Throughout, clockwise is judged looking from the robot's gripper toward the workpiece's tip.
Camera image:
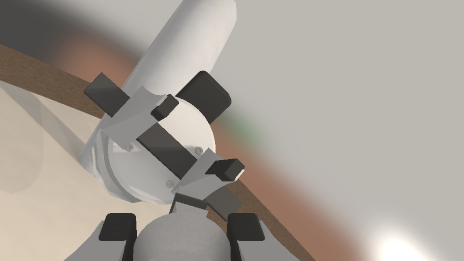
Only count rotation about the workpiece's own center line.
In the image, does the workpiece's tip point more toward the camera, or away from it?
away
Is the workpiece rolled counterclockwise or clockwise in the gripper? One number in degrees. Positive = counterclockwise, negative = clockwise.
-17
